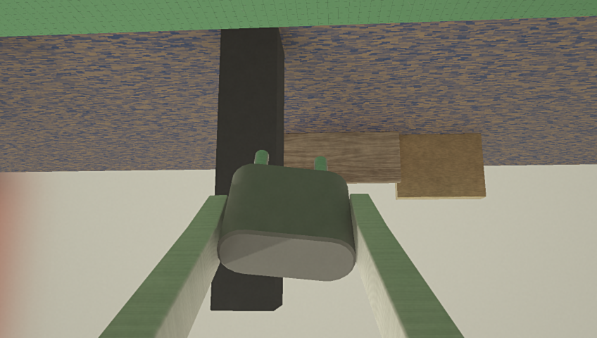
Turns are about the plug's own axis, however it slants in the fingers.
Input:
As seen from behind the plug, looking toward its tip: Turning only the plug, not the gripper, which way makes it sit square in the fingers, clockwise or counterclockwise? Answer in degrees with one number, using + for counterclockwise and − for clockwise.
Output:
7.5
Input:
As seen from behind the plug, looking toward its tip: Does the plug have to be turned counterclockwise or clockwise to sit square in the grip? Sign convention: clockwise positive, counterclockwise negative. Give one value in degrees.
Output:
-7.5
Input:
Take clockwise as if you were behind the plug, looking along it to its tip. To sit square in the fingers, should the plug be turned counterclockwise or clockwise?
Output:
counterclockwise
